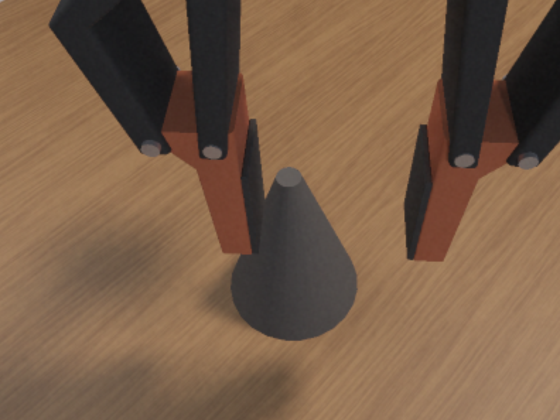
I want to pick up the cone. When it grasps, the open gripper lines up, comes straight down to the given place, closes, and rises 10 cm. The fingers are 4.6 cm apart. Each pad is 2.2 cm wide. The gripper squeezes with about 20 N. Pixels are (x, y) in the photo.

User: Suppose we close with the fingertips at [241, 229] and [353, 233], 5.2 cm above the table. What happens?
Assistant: It's held firmly, and lifts cleanly.
